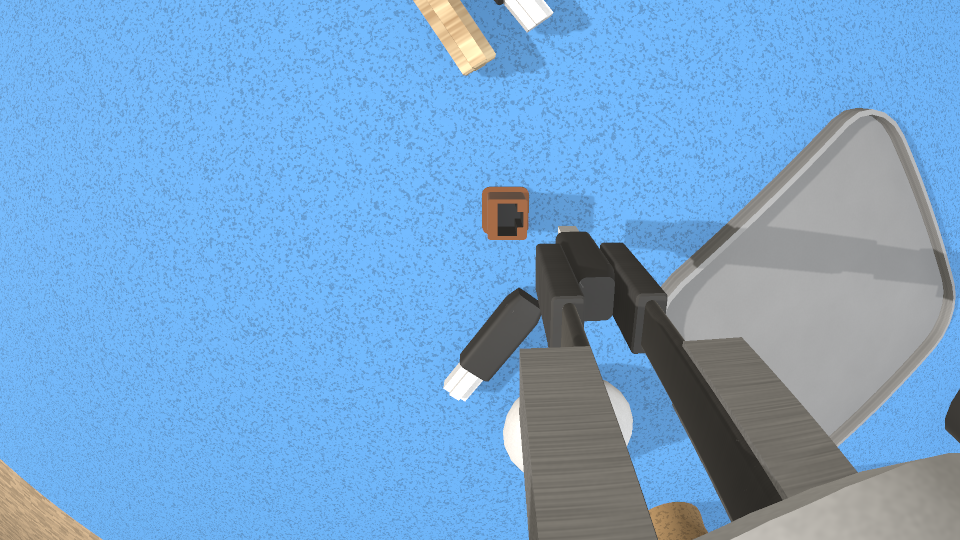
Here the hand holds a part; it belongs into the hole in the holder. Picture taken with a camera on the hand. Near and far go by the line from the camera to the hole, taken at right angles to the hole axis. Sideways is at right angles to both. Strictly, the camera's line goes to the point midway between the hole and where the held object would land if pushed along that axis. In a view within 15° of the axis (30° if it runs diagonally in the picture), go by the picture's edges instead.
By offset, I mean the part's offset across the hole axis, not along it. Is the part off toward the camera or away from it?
away
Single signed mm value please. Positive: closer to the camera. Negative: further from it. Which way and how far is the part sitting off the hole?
-16.0
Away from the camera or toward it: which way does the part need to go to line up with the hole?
toward
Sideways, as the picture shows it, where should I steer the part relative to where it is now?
Further left
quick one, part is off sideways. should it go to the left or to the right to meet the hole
to the left
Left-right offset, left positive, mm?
-16.8 mm
